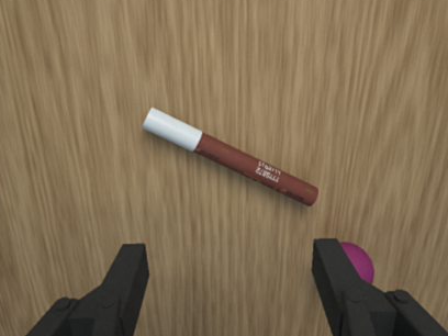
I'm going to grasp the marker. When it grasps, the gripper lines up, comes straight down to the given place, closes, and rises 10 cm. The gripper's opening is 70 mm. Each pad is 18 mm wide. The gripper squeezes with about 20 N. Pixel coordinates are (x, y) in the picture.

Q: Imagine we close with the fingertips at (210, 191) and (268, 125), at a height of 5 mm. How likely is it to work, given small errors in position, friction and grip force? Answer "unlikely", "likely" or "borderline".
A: likely
